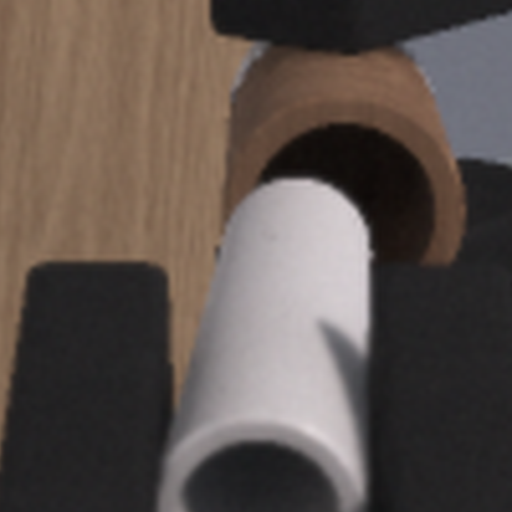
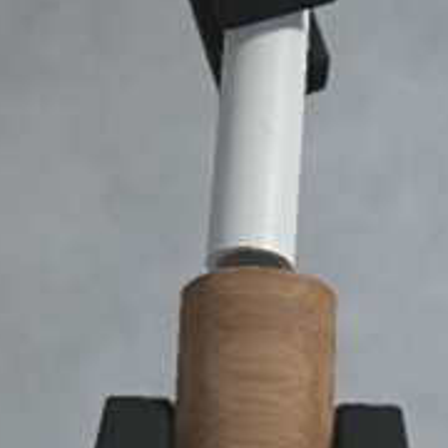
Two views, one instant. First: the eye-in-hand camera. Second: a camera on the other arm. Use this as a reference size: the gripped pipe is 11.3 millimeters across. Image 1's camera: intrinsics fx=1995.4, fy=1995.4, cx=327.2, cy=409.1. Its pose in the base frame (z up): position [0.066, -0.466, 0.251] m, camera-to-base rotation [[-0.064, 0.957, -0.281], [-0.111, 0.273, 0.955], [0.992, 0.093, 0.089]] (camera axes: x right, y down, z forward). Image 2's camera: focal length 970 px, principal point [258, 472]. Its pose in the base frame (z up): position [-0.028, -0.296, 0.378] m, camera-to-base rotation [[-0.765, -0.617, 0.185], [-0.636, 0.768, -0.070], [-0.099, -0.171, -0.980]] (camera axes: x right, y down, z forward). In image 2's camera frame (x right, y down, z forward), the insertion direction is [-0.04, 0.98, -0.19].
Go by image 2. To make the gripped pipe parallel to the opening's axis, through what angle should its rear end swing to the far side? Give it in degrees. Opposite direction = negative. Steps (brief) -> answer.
Tip at [249, 267]
30 mm back along its center line: [264, 63]
If it were straight, that would be at [257, 56]
The difference has a component of 6.7 px to the far side
At about 4.52 px/mm, that's 6.7 / 4.52 = 1.5 mm
Its rear end leans asin(1.5 / 30) = 3° that way, so its tip points to the near side
=> -3
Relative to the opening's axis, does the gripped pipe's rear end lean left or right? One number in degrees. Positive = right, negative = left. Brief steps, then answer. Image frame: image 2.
Tip at [249, 267]
30 mm back along its center line: [264, 63]
If it were straight, that would be at [257, 56]
The difference has a component of 6.8 px right
At about 7.44 px/mm, that's 6.8 / 7.44 = 0.9 mm
Its rear end leans asin(0.9 / 30) = 2° that way, so its tip points left
=> 2
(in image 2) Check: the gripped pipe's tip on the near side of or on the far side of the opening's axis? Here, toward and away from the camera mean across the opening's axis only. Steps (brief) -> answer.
Image 2: tip at [249, 267], opening at [258, 296]
Image 1: tip at [296, 250], opening at [343, 214]
Let g be the gap along the axis, d the offset away from image 2's camera, and s the offset to the right in image 2
s ≈ -1.3 mm
In image 2 it looks 3.7 mm out along the axis: 0.93 g - 0.36 d = 3.7
In image 1 it looks -3.9 mm across the axis (right is positive): -0.99 d + 0.12 s = -3.9
Solving: g = 5.4 mm, d = 3.8 mm
=> Far side
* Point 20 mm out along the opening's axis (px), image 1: [353, 294]
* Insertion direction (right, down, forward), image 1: [-0.03, -0.37, 0.93]
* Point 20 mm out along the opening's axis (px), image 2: [264, 147]
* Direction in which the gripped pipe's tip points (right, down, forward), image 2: [-0.07, 0.97, -0.24]
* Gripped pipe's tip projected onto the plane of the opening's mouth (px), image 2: [247, 307]
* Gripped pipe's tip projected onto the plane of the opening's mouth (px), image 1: [295, 230]
